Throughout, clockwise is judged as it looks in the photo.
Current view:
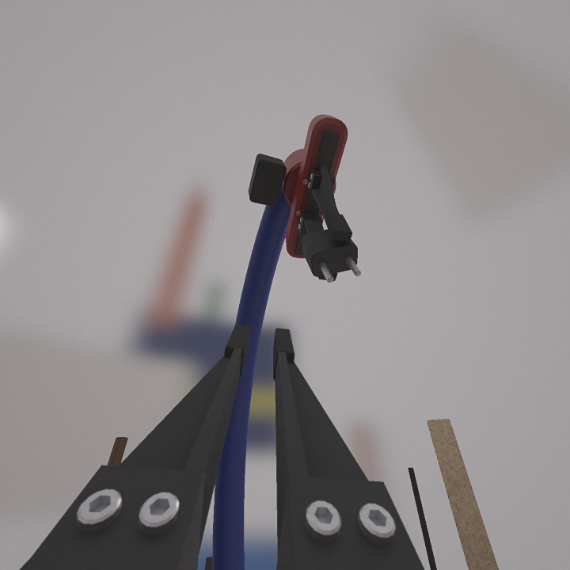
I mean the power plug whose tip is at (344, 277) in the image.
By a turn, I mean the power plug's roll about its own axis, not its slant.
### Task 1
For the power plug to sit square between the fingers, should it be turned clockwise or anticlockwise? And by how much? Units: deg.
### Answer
clockwise, 19 degrees
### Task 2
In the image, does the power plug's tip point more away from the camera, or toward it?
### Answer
toward
